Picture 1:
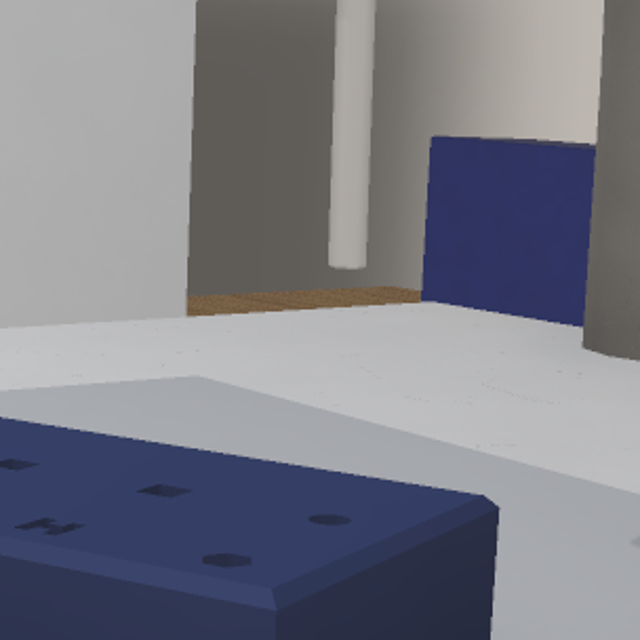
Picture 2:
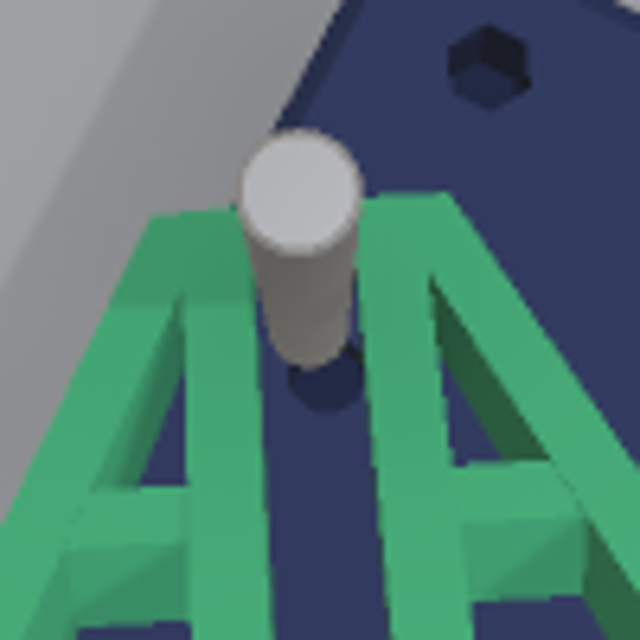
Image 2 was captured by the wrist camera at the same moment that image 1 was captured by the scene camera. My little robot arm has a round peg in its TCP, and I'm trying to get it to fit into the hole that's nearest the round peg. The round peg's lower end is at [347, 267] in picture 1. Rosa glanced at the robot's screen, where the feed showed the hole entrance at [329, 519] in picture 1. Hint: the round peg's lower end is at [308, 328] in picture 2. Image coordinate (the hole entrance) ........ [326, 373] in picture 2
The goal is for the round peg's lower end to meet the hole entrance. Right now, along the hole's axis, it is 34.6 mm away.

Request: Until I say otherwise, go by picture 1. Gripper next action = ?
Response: Move the round peg 1 mm to the left and 1 mm away from the viewer. Then guide it straight in.
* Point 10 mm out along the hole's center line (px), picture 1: [333, 448]
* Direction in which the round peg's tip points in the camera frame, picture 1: [-0.04, 0.98, 0.20]
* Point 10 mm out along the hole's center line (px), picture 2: [324, 365]
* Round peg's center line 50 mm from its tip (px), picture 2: [301, 238]
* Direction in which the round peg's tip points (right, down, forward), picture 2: [0.07, 0.11, 0.99]
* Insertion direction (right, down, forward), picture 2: [0.09, 0.10, 0.99]
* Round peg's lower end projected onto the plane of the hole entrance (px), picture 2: [318, 362]
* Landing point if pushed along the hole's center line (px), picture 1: [334, 521]
